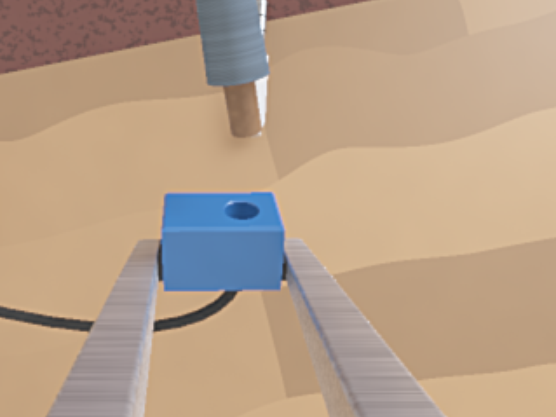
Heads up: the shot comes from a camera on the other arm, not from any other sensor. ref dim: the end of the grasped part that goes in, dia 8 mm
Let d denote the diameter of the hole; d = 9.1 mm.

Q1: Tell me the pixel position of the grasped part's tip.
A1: (246, 132)

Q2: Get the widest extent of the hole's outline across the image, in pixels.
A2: 34 px

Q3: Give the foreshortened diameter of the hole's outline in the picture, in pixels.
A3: 18 px

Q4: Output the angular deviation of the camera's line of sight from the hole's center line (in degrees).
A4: 58 degrees

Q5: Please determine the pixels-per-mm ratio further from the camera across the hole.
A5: 2.0

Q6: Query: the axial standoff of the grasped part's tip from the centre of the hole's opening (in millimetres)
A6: 22 mm

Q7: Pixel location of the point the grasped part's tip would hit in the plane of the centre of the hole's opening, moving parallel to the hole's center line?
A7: (244, 206)

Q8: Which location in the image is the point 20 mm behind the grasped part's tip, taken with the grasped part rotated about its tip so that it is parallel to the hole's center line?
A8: (249, 55)
